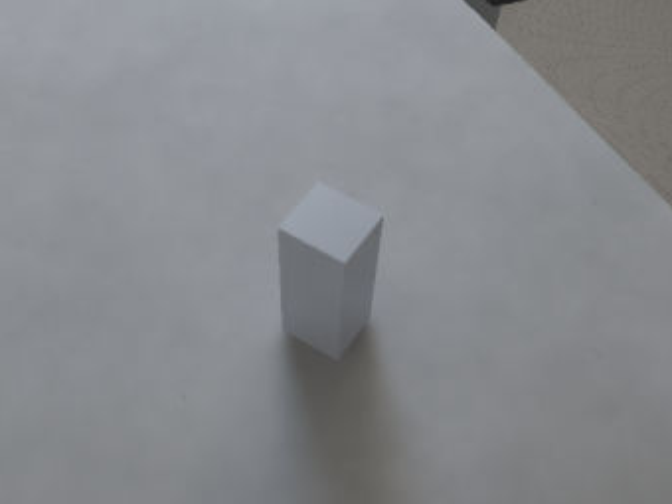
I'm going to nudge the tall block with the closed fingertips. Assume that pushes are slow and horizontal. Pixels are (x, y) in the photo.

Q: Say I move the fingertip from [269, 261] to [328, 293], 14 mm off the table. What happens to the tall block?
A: It slides, and turns clockwise by about 40° (seen from above).
